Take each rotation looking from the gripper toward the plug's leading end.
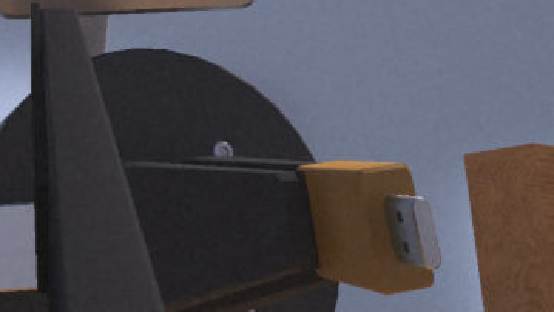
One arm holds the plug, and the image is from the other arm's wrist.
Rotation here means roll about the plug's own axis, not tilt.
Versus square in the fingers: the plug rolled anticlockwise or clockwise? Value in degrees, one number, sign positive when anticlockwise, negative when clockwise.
-5

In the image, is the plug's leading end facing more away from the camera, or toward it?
toward
